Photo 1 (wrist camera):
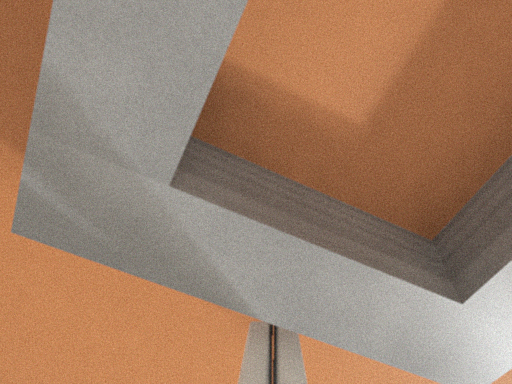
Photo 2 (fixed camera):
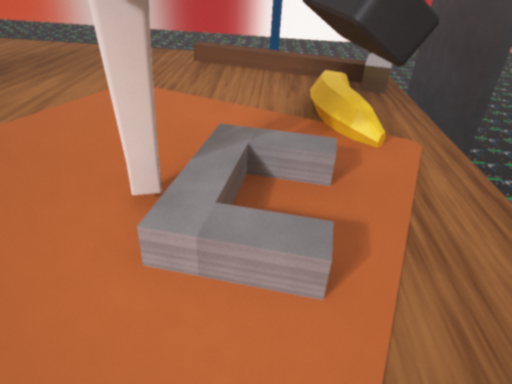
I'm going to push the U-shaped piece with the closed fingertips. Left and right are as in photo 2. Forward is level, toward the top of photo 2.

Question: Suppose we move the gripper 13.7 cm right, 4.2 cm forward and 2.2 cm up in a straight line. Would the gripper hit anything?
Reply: Yes
